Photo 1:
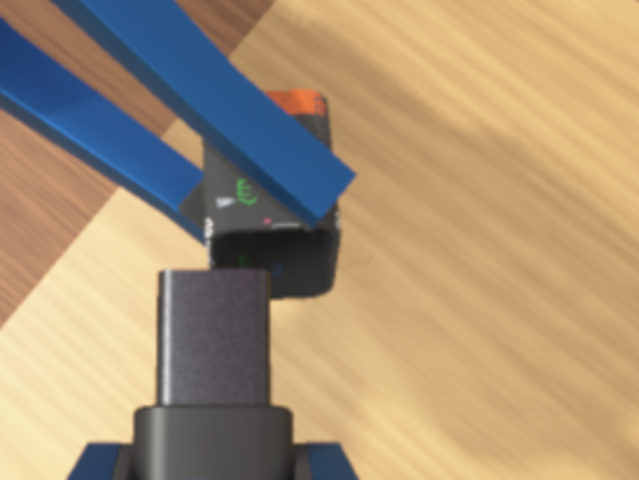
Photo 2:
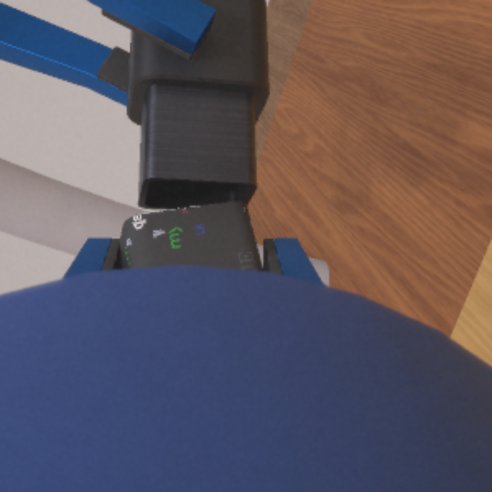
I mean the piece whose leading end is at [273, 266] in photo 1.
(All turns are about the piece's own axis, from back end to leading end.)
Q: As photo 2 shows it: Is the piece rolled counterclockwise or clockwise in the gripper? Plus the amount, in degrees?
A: Clockwise, 10°
